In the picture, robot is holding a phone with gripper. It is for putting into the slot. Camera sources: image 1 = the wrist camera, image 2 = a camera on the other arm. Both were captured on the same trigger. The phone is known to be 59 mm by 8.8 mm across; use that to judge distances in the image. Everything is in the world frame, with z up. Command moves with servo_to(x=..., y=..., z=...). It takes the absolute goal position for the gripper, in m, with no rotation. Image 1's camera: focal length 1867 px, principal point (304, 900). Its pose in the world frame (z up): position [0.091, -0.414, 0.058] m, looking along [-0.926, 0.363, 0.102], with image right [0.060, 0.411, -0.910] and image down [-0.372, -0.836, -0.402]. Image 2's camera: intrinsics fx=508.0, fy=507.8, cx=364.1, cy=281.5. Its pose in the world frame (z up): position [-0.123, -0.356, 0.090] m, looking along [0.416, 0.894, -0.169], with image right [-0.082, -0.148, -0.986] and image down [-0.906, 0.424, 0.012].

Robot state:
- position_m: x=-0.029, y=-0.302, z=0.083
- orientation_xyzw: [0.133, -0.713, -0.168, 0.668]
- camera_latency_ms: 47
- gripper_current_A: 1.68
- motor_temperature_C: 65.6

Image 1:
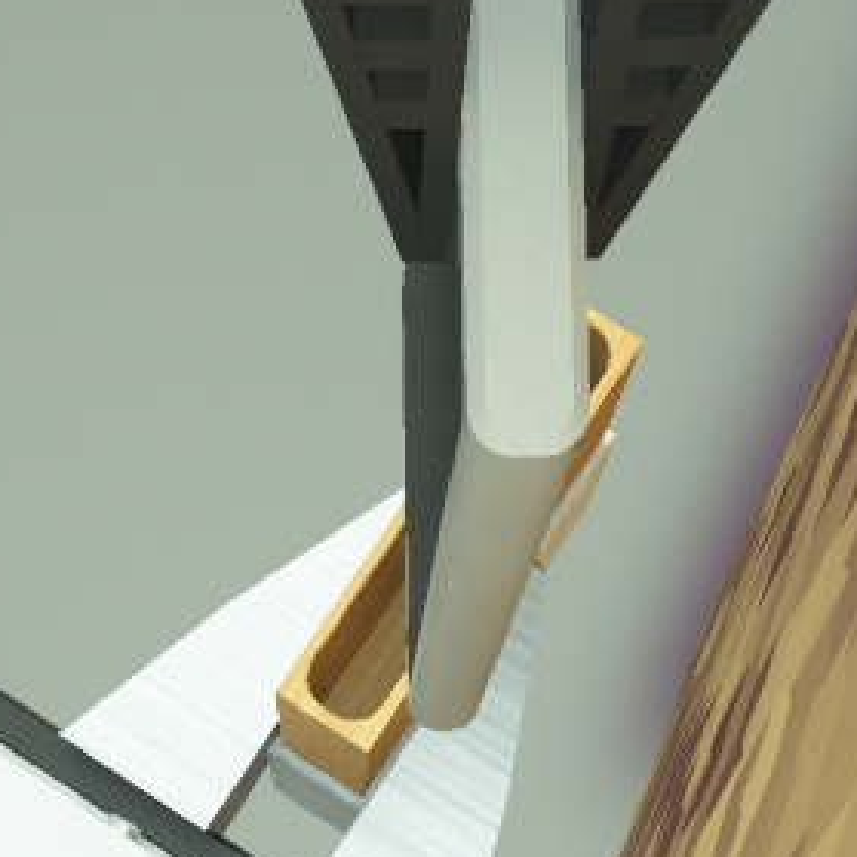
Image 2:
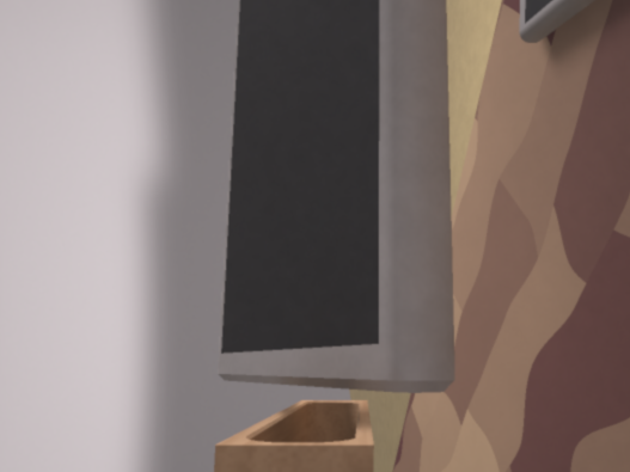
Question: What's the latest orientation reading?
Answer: [0.133, -0.713, -0.168, 0.668]
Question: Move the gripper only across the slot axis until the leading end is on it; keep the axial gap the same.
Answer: servo_to(x=-0.029, y=-0.301, z=0.080)
